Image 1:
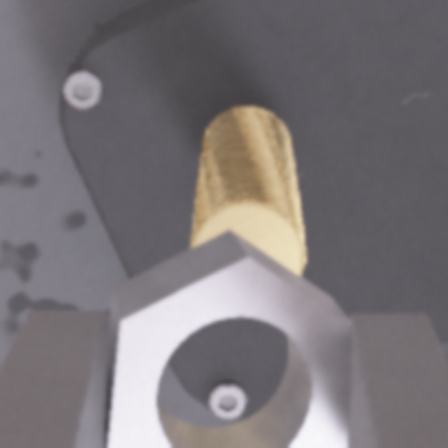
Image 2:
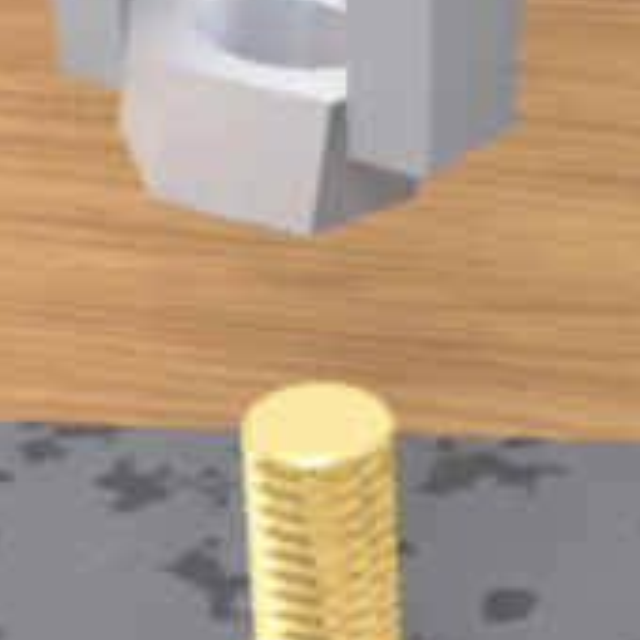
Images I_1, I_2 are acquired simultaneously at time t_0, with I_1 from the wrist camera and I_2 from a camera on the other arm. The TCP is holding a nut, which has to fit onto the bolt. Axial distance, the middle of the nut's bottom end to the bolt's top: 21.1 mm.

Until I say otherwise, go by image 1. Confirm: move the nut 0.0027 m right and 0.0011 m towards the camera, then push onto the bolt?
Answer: No. Swing the nut's tail end 9° left and 6° away from the camera, pivoting on its leading end. Then make that move, and push it straight on.
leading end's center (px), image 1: [217, 355]
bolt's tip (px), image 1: [247, 258]
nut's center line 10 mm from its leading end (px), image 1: [234, 394]
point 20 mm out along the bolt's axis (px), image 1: [248, 337]
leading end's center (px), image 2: [265, 163]
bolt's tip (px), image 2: [316, 420]
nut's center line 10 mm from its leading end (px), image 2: [284, 33]
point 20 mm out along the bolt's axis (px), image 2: [305, 181]
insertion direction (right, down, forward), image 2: [0.06, 0.82, 0.57]
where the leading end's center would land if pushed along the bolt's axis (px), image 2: [280, 416]
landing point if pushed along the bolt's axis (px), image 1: [220, 269]

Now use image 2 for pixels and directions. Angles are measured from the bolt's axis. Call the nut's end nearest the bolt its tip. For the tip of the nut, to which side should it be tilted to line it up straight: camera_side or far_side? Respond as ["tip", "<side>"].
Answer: ["tip", "camera_side"]

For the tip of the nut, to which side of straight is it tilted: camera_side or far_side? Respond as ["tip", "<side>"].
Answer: ["tip", "far_side"]
